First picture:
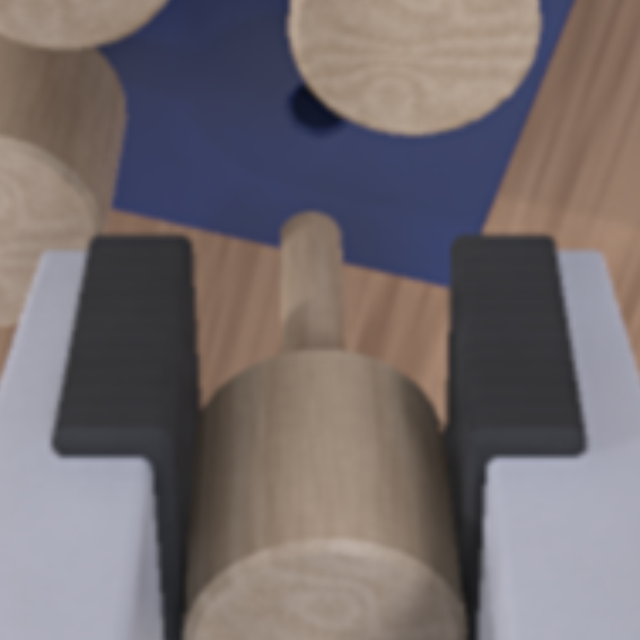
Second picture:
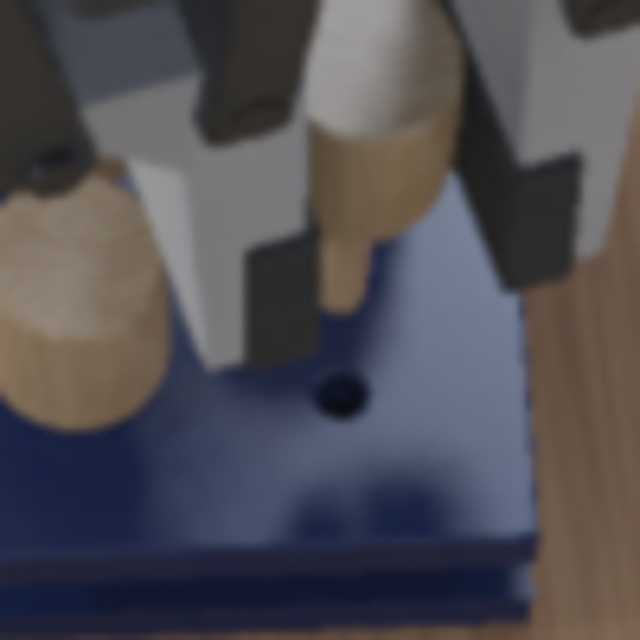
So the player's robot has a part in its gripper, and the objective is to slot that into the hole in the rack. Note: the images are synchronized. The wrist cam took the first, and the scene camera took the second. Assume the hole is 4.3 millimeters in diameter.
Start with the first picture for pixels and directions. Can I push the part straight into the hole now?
No. Tilt the part's tail end 2° left, pivoting on its tip. Then guide it straight in.
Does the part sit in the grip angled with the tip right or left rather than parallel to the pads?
left
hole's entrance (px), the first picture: x=319, y=108
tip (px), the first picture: x=310, y=237
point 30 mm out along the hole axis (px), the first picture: x=314, y=356
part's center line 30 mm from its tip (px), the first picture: x=322, y=555
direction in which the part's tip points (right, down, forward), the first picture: [-0.04, -0.55, 0.83]
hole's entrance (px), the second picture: x=341, y=393
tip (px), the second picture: x=338, y=289
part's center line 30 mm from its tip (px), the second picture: x=361, y=100
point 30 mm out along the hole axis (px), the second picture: x=349, y=216
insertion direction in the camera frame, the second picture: [-0.01, 0.41, 0.91]
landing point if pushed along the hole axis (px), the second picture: x=334, y=390
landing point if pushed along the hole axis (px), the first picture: x=313, y=103
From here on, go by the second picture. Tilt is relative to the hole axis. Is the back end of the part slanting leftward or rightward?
It slants rightward.
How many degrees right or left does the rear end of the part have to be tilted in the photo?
2° left.
